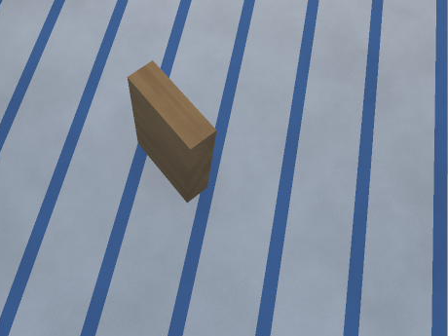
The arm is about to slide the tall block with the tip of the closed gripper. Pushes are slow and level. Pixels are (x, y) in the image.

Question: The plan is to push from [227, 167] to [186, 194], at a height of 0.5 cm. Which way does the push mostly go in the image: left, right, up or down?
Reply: left

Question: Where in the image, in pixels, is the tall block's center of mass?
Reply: [171, 137]

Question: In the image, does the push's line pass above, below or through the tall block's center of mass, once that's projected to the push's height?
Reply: Below it

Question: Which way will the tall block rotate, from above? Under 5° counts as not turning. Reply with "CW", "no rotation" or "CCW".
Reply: CW
